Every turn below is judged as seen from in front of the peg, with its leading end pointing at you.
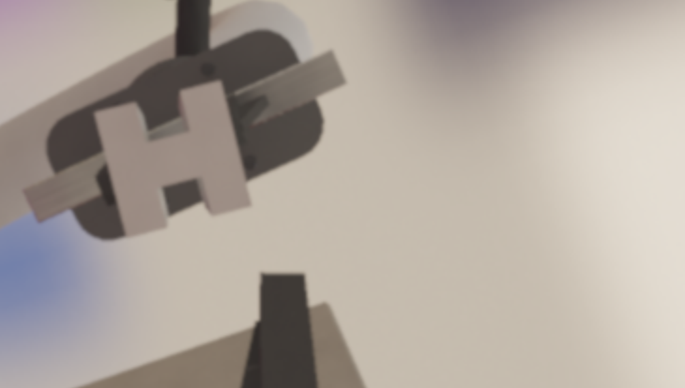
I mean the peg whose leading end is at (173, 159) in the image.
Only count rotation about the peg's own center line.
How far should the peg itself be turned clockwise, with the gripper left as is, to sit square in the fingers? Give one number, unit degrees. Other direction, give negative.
-10
